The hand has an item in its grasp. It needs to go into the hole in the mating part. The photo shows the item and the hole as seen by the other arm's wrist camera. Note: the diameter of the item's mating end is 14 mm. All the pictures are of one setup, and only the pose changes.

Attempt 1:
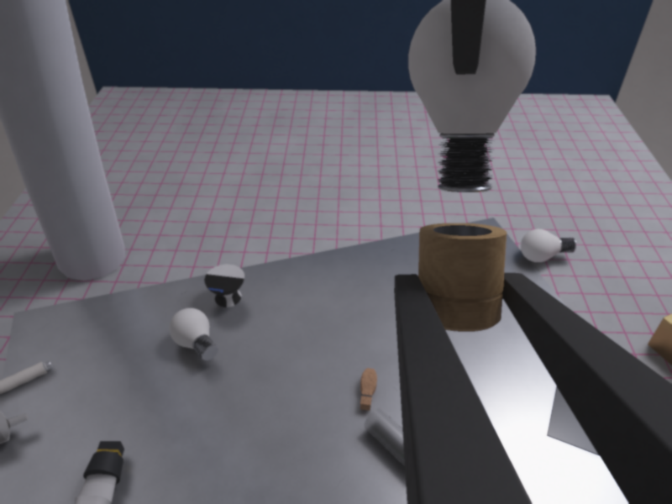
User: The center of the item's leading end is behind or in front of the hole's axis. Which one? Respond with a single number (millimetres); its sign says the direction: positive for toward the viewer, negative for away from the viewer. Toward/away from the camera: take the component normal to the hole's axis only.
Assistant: 0.0

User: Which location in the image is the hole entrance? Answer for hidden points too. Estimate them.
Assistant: (462, 230)

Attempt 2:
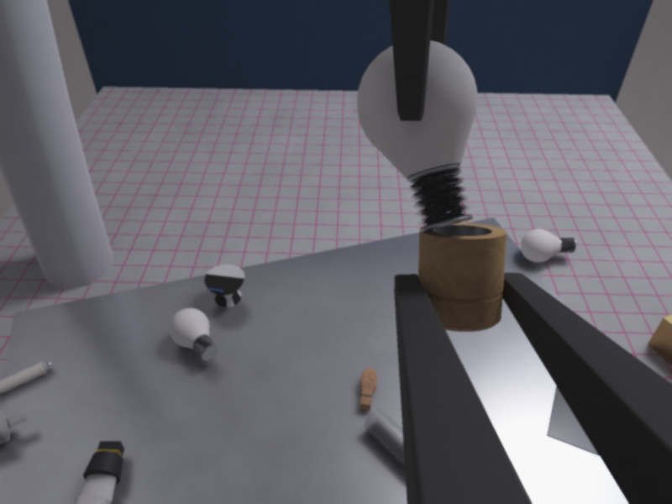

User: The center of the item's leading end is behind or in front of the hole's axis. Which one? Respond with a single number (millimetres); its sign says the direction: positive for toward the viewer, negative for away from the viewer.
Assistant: 6.2

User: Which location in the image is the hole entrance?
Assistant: (462, 230)

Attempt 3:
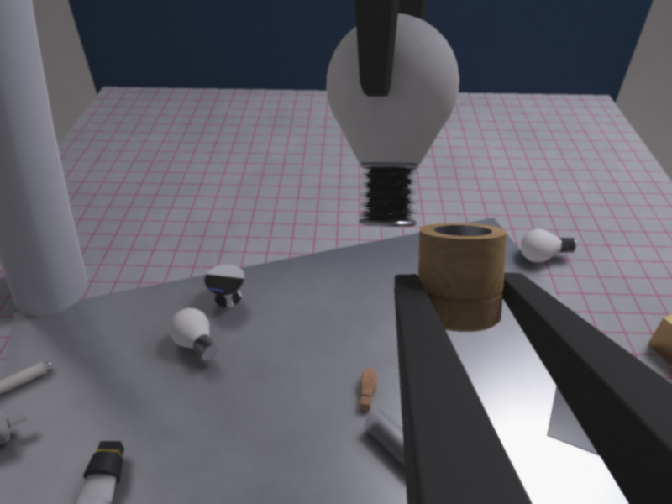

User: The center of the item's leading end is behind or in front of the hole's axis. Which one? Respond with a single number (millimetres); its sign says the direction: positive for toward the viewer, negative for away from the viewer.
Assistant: 17.0

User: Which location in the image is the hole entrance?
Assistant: (462, 230)

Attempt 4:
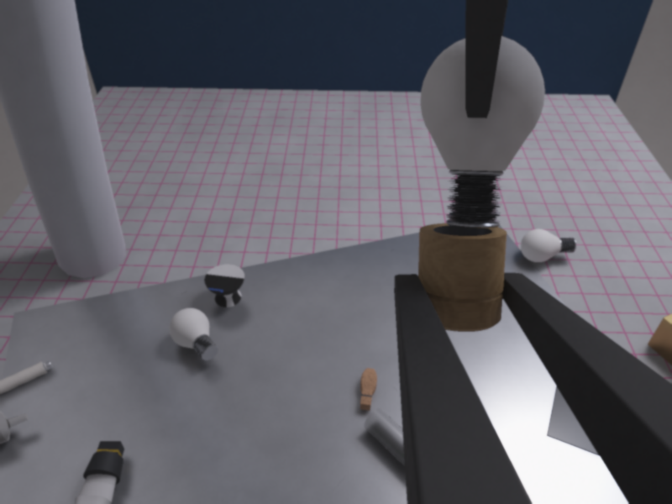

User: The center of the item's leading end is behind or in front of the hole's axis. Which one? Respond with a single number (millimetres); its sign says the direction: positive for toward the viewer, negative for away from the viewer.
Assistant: 0.1

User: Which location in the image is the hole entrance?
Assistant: (462, 230)

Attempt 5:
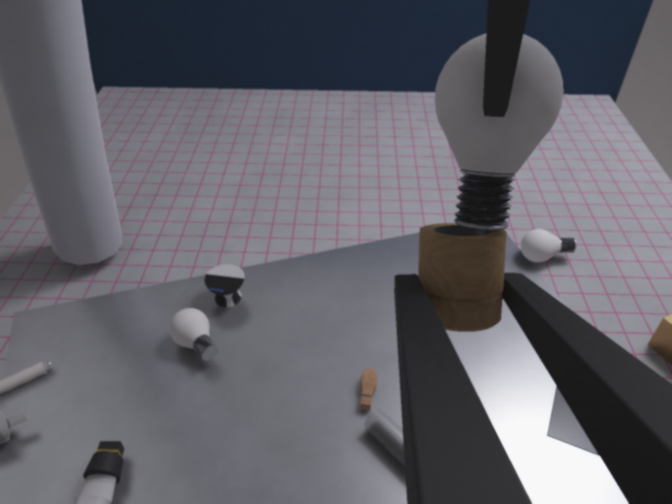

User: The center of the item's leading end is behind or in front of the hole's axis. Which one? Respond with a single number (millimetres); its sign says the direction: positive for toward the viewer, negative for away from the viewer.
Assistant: 0.4

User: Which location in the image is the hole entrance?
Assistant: (462, 230)

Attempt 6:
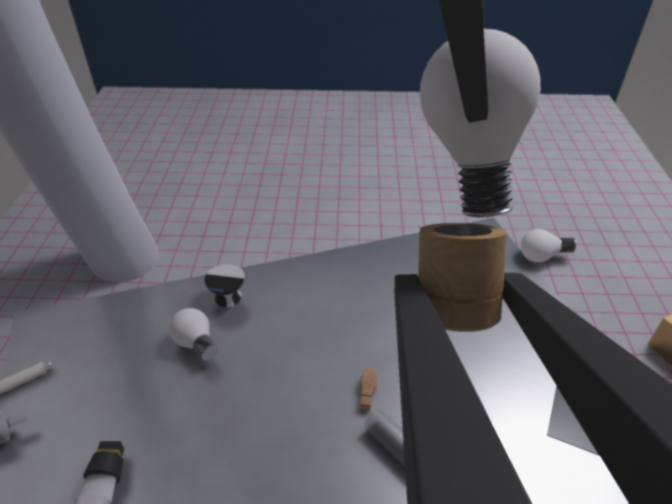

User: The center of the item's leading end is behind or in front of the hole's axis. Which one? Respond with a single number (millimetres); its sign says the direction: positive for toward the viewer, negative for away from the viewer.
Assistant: -10.1

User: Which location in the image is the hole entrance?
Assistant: (462, 230)
